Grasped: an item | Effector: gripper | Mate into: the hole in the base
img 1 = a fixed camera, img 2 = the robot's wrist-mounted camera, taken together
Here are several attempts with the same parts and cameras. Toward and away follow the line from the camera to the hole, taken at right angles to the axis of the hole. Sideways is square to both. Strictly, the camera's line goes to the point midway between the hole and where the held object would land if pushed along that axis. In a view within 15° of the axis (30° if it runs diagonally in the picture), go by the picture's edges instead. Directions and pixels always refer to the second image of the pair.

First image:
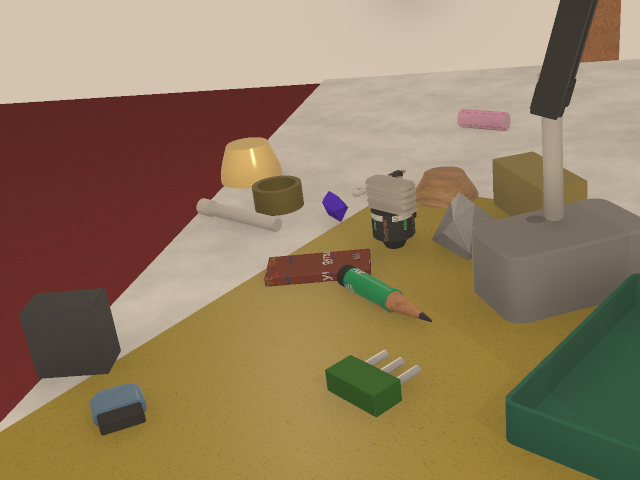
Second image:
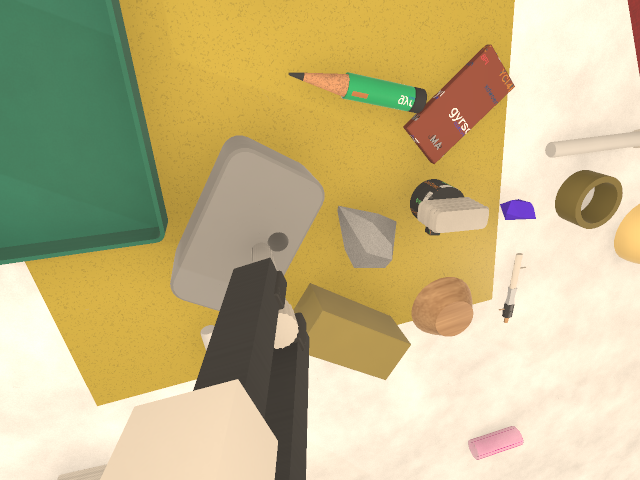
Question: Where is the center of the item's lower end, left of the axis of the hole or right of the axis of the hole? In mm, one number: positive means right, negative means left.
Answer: -11.0
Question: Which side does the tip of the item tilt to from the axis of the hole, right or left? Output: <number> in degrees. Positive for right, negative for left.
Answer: 0.7
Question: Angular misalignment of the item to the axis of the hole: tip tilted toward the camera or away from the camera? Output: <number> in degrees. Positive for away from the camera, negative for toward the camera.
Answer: 7.5
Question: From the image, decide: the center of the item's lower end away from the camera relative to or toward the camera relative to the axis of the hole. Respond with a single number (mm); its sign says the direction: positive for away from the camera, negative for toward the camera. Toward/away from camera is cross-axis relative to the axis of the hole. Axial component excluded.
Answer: 1.4
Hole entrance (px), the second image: x=278, y=242
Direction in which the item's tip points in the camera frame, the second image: [-0.21, -0.28, 0.94]

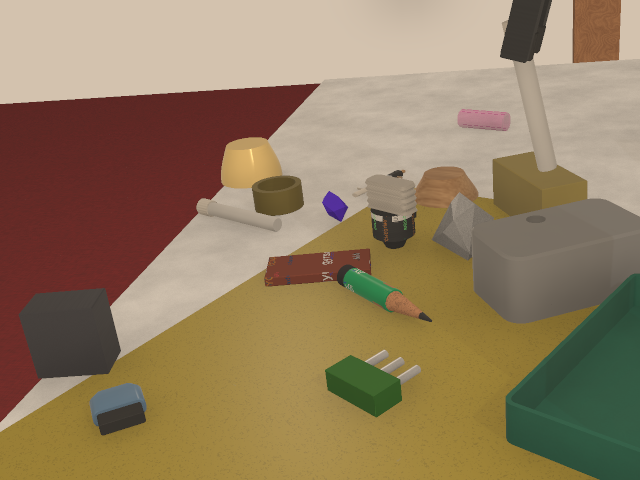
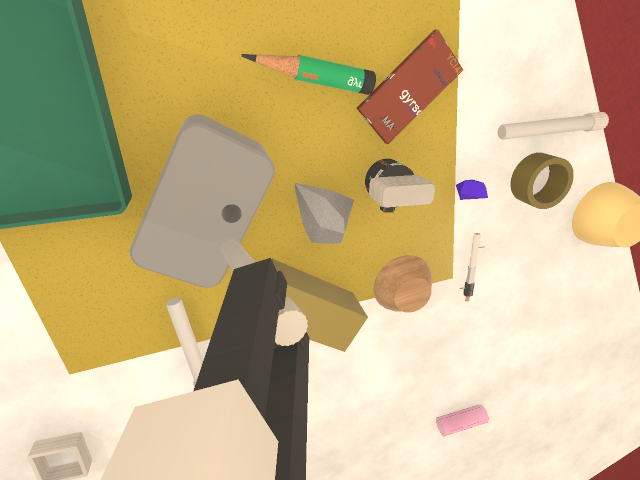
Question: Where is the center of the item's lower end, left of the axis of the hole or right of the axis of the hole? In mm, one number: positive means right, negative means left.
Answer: -3.1
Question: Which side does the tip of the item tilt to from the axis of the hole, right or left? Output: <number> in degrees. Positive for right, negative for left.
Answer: -11.0
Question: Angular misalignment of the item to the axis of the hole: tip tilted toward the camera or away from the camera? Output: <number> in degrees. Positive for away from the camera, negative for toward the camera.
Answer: 4.5
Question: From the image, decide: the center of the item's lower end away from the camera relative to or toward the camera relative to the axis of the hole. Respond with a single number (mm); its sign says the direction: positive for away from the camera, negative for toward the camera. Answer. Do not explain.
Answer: 9.2
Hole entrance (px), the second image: x=231, y=213
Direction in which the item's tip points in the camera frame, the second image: [-0.42, -0.29, 0.86]

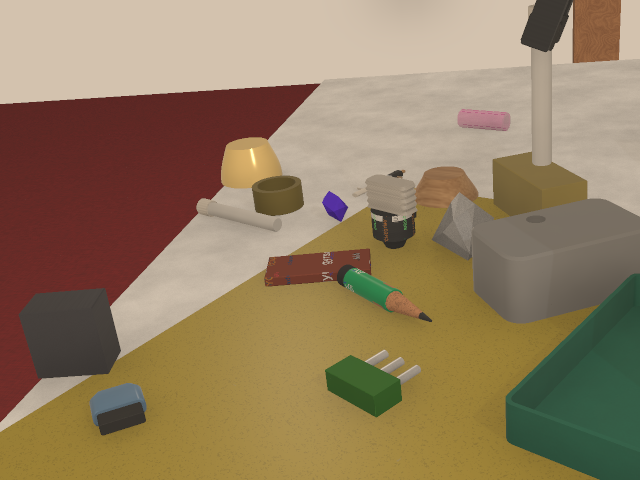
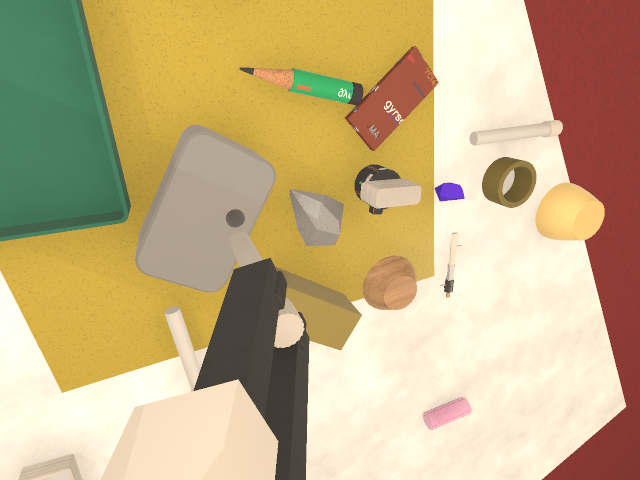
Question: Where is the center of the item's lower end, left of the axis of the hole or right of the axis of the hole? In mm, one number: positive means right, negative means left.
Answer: -3.7
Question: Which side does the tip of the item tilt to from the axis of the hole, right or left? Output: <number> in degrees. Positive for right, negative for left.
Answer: -0.1
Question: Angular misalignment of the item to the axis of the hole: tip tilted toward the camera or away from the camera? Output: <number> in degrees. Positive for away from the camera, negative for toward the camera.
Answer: -0.1
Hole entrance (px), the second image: x=235, y=218
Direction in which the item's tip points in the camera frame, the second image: [-0.35, -0.35, 0.87]

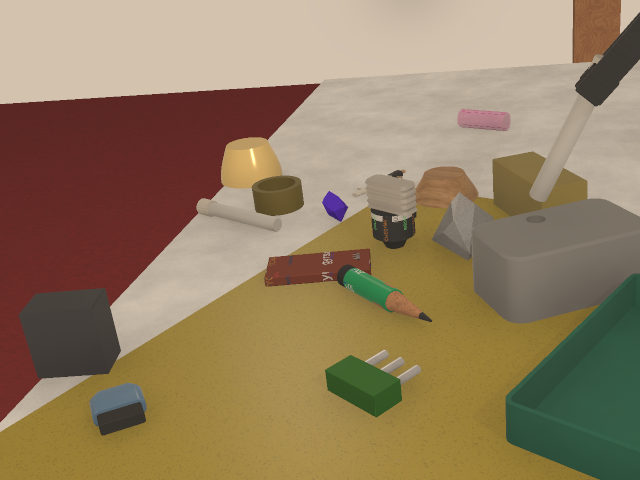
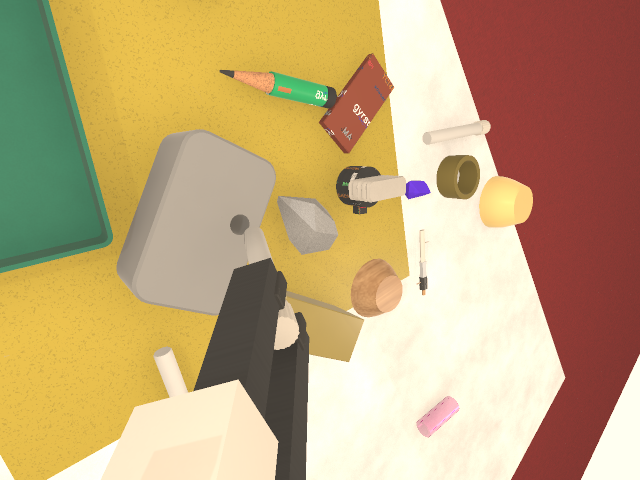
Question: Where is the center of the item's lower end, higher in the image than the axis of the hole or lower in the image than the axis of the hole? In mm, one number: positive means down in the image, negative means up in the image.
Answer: 3.3
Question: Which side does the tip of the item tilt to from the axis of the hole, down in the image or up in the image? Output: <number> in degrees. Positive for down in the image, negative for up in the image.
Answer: -19.0
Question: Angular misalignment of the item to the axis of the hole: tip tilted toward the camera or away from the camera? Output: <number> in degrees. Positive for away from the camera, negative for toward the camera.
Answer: 15.9
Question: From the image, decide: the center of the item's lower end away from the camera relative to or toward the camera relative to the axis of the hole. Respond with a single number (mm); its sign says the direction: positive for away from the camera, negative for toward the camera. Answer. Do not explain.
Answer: 3.6
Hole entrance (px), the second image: x=239, y=224
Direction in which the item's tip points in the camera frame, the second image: [-0.25, -0.39, 0.89]

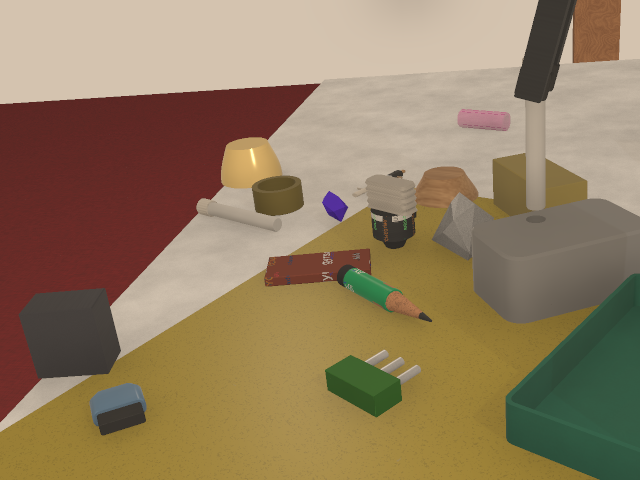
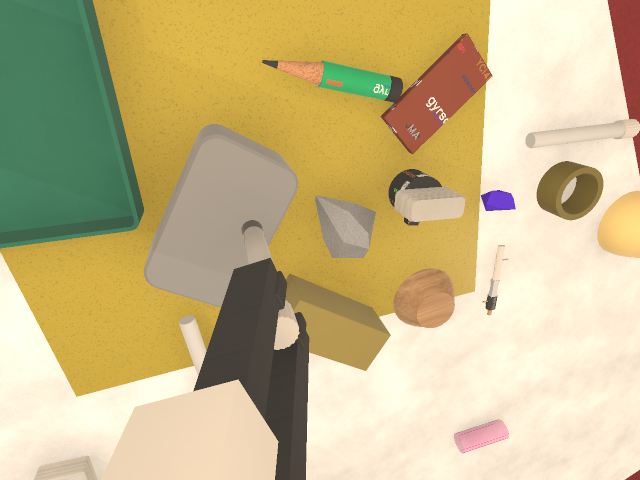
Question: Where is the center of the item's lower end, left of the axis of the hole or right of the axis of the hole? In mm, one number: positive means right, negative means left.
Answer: 0.0
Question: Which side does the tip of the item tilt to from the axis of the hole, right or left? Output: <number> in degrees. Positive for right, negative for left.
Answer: 0.0
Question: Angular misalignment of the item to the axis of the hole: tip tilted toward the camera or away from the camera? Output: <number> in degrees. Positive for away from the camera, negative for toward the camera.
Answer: 0.0
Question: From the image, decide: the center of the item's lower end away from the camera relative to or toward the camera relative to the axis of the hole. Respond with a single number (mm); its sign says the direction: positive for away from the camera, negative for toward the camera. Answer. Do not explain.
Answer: 0.0
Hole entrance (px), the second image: x=252, y=229
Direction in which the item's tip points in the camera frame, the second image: [-0.25, -0.39, 0.89]
